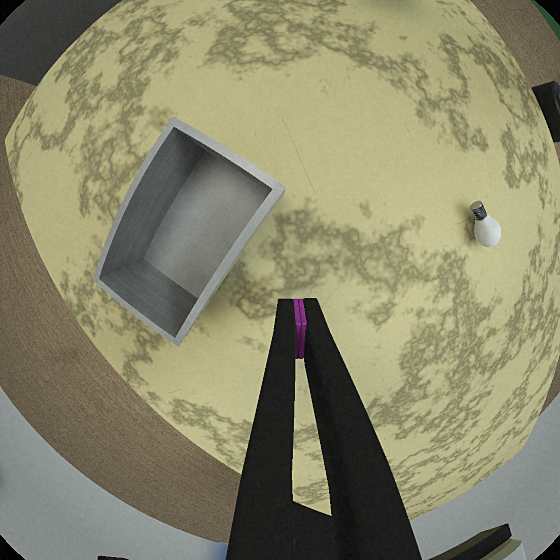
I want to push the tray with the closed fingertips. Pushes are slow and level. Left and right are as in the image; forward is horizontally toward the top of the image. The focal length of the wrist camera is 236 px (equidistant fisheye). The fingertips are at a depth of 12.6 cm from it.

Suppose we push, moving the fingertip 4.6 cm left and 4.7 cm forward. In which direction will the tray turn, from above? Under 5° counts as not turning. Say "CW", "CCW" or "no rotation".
CCW
